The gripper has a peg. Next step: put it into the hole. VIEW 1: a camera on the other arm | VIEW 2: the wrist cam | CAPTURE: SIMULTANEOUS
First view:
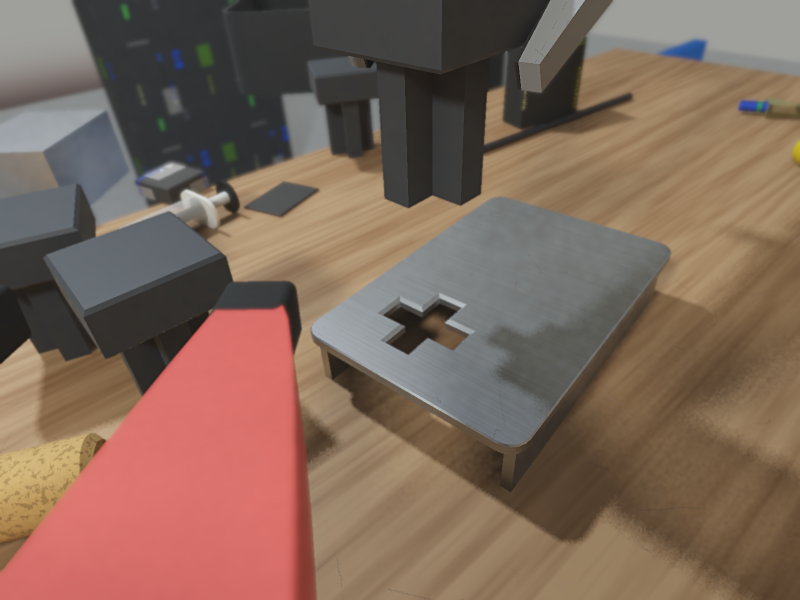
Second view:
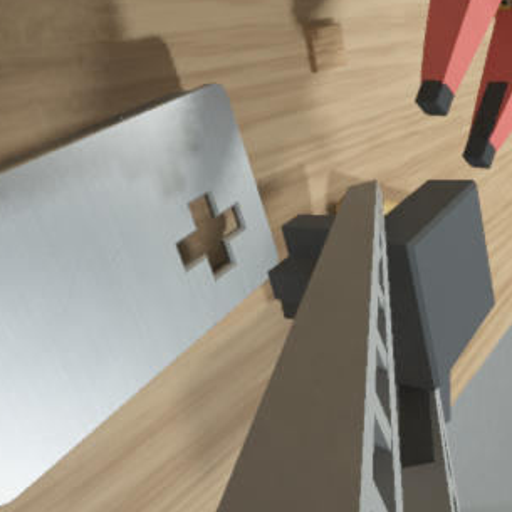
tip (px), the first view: [430, 185]
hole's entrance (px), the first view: [425, 321]
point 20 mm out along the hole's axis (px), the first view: [423, 262]
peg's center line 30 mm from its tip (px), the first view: [430, 54]
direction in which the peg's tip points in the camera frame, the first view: [0.04, 0.79, 0.61]
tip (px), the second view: [301, 262]
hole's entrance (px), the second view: [213, 235]
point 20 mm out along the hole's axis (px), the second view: [261, 239]
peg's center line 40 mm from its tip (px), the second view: [434, 276]
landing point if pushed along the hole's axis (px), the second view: [200, 251]
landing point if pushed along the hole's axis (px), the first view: [432, 308]
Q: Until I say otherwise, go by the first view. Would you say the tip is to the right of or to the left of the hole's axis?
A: right
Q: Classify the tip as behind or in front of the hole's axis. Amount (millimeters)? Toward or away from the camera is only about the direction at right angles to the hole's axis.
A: behind, 5.9 mm
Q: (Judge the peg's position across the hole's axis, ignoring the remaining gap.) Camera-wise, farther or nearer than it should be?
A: Farther
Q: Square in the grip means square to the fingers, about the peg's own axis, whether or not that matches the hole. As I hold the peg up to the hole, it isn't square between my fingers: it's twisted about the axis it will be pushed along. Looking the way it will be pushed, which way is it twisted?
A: Clockwise
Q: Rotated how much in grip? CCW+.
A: -10.7°
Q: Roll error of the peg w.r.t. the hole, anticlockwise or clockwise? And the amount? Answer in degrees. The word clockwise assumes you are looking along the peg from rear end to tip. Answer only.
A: clockwise, 3.6°
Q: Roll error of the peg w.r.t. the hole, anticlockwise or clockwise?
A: clockwise
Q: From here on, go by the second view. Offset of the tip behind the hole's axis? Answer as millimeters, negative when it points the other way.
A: -3.9
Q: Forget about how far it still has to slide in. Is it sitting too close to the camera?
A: Yes
